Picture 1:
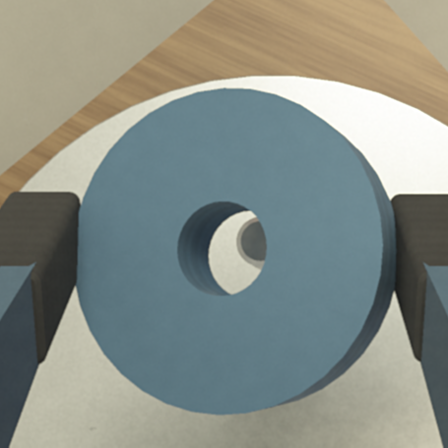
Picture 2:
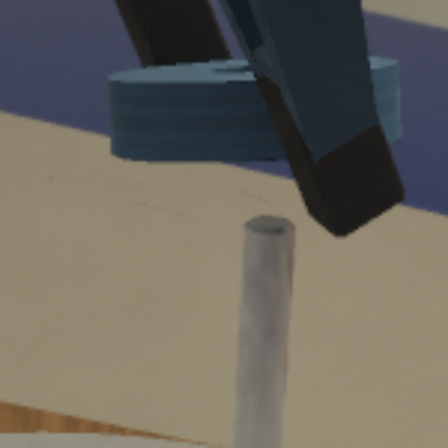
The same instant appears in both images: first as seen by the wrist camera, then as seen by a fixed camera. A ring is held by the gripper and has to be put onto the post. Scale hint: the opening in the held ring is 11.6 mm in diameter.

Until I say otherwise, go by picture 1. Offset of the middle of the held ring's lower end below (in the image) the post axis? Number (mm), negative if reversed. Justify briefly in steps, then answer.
Leading end at (250,254), post at (260,240)
Gap along the axis ≈ 11.3 mm
Pushed straight on, it lands at (261,261)
Its miss has a component of 20.6 px down in the image
Scale that way ≈ 6.98 px/mm
Offset = 20.6 / 6.98 = 3.0 mm
So: 3.0
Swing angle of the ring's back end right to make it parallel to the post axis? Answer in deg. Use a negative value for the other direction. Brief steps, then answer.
Leading end at (250,254)
10 mm back along its center line: (223,248)
If it were straight, that would be at (238,247)
The difference has a component of 15.7 px left
At about 8.15 px/mm, that's 15.7 / 8.15 = 1.9 mm
Its back end leans asin(1.9 / 10) = 11° that way, so its leading end points right
So: 11
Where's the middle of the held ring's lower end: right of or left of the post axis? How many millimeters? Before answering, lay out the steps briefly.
Leading end at (250,254), post at (260,240)
Gap along the axis ≈ 11.3 mm
Pushed straight on, it lands at (261,261)
Its miss has a component of 0.6 px right
Scale that way ≈ 6.97 px/mm
Offset = 0.6 / 6.97 = 0.1 mm
So: right, 0.1 mm
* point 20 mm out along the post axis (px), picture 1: (239,224)
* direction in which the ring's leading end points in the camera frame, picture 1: [0.25, 0.11, 0.96]
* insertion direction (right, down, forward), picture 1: [0.06, 0.13, 0.99]
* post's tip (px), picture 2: (270,221)
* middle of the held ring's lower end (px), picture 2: (255,145)
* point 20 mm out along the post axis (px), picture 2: (277,82)
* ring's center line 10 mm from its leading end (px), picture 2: (252,73)
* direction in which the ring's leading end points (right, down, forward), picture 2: [0.06, 0.99, 0.15]
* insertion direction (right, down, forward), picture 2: [-0.04, 0.95, 0.31]
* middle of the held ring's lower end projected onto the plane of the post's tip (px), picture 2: (251,223)
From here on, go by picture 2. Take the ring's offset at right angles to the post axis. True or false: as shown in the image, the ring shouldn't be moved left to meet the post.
True
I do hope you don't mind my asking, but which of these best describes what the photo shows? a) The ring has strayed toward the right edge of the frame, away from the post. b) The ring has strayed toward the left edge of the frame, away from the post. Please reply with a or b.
b
